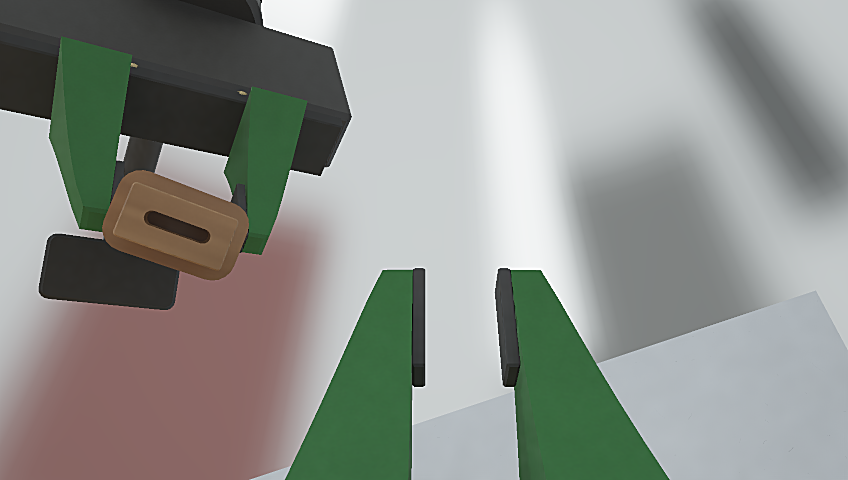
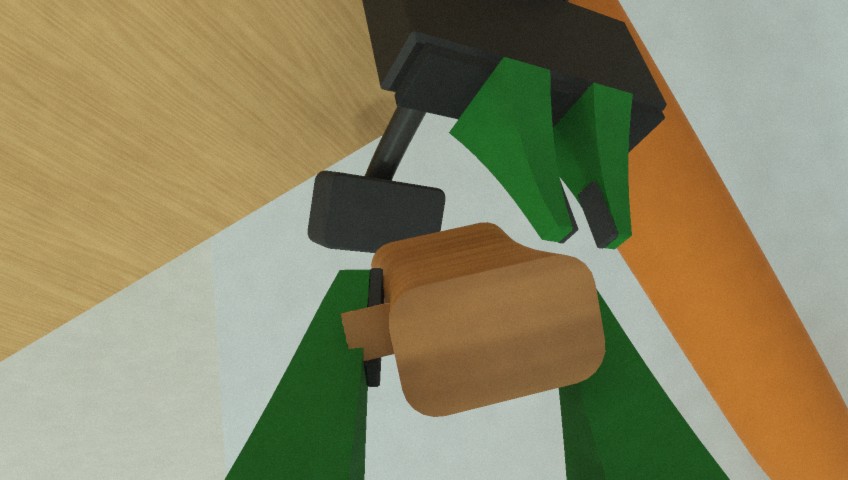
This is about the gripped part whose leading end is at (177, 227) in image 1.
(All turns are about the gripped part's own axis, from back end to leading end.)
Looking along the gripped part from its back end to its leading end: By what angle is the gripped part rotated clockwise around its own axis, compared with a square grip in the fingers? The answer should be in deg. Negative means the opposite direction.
-11.6
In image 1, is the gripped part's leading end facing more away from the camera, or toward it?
toward
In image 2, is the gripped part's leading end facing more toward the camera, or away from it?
away
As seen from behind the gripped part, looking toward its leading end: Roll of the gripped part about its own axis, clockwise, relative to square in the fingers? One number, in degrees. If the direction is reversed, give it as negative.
-11.6
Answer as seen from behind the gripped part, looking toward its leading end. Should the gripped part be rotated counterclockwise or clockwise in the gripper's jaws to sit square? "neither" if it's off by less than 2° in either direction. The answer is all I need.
clockwise
